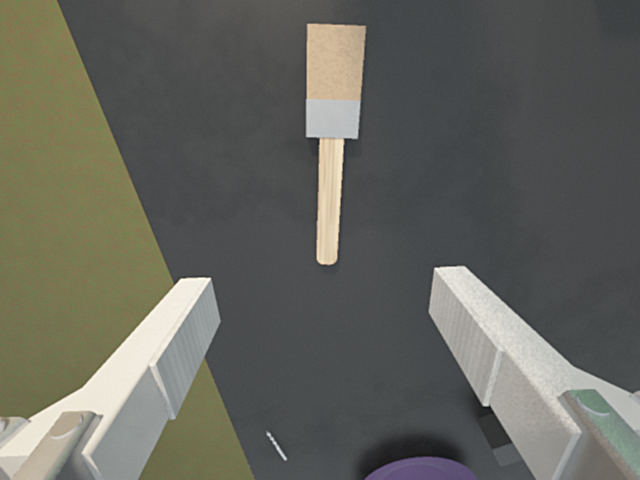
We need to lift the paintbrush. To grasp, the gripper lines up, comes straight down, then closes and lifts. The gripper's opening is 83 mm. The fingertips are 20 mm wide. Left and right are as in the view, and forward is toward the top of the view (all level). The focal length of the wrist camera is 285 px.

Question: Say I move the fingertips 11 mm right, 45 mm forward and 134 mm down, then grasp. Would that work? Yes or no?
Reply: No

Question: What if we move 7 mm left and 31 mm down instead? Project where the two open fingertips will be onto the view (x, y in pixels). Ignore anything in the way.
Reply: (222, 262) and (392, 254)

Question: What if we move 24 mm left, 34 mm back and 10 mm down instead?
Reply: (182, 349) and (361, 341)

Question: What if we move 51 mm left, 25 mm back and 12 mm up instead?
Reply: (81, 374) and (298, 364)

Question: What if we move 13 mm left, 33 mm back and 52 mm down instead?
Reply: (230, 295) and (369, 289)

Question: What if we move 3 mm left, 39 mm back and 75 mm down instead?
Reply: (255, 282) and (377, 277)

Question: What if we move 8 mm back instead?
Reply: (219, 316) and (428, 307)

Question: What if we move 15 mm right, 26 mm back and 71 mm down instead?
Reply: (280, 269) and (407, 263)
